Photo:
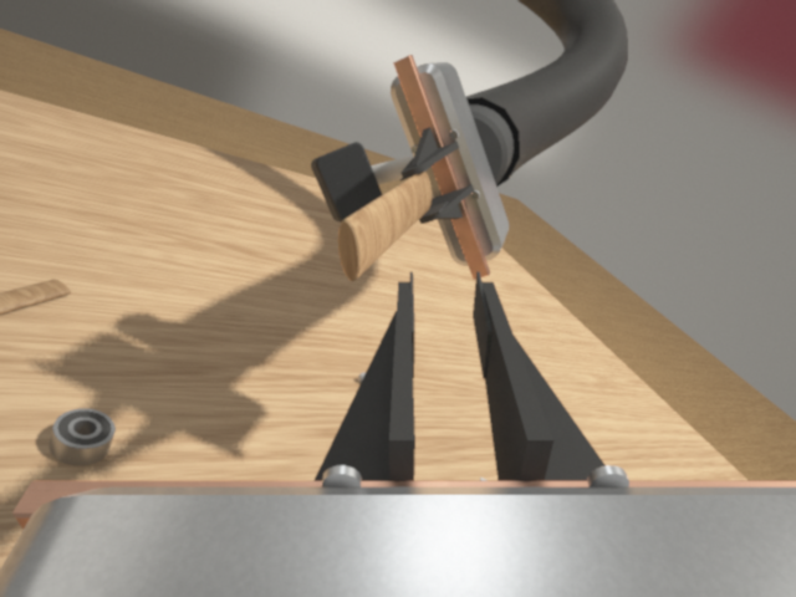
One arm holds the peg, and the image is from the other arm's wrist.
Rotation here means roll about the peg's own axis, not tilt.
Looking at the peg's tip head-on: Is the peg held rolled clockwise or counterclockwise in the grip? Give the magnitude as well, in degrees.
Clockwise, 16°

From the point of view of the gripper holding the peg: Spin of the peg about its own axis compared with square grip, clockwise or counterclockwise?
Counterclockwise

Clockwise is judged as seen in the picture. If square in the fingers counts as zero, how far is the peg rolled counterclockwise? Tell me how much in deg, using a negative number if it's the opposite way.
-16

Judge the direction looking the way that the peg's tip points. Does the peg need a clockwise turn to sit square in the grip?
Yes
